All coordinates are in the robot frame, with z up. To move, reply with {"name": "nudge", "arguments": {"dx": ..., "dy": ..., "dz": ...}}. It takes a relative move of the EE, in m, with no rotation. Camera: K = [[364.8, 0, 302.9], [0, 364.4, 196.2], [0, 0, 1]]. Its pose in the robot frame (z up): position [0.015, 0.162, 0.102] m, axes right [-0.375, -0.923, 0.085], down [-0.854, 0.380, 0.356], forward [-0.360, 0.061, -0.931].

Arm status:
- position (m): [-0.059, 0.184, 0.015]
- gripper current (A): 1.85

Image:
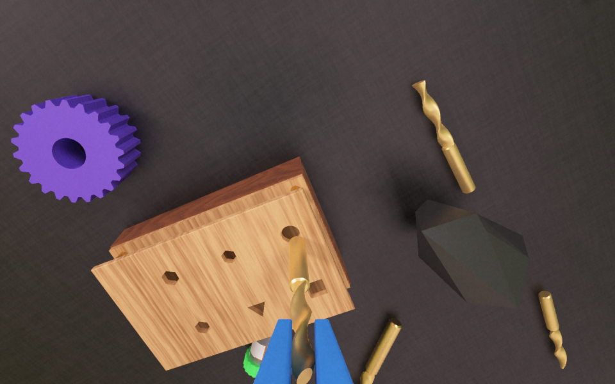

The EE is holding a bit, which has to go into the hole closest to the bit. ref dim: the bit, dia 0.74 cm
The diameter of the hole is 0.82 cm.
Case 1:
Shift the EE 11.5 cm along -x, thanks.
{"name": "nudge", "arguments": {"dx": -0.115, "dy": 0.000, "dz": 0.000}}
